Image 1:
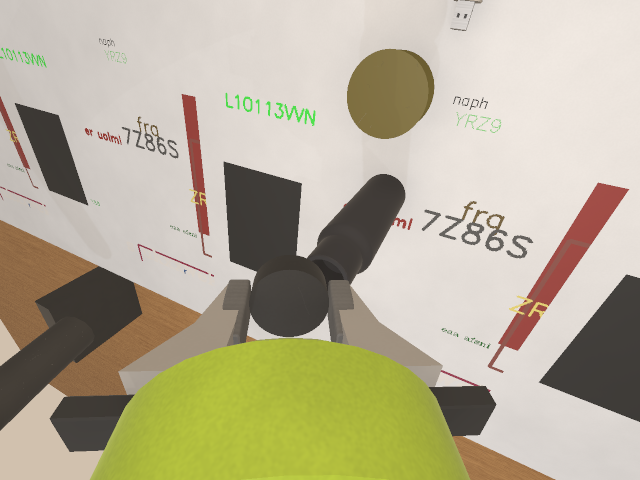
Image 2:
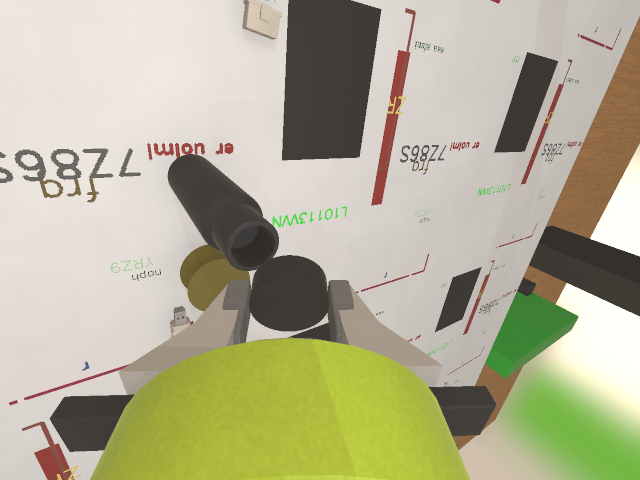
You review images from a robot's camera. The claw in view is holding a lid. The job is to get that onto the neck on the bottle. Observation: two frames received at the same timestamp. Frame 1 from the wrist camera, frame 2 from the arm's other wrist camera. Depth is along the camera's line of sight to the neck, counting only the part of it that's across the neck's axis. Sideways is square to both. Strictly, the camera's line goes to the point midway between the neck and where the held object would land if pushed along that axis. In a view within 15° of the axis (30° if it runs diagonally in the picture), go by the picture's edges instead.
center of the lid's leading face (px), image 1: (289, 287)
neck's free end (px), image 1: (324, 277)
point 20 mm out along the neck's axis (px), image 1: (304, 305)
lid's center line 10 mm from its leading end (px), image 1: (289, 301)
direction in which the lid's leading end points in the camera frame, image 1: [-0.08, -0.39, 0.92]
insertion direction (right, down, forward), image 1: [0.41, -0.46, 0.79]
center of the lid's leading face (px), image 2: (290, 282)
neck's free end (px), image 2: (253, 246)
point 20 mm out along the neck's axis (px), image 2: (274, 269)
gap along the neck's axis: 20.7 mm
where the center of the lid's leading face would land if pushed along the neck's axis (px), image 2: (268, 258)
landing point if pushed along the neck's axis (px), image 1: (312, 260)
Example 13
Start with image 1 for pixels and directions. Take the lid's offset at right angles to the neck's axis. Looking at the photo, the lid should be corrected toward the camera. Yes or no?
No
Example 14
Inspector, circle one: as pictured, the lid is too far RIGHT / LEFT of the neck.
Left
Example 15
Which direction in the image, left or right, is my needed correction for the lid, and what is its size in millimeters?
Right, 8.9 mm
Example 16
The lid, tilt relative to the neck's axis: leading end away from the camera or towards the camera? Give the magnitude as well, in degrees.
away, 22°
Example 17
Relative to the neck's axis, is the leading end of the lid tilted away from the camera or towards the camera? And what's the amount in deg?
away, 22°
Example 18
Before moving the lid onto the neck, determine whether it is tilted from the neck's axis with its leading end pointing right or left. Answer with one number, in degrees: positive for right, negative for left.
-20
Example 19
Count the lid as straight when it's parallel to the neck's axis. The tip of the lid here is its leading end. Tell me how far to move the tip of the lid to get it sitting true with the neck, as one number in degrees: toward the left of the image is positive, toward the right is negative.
-20°
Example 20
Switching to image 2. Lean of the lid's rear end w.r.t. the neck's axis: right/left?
left
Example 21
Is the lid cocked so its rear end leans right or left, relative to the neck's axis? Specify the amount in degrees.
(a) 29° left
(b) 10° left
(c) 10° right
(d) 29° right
a
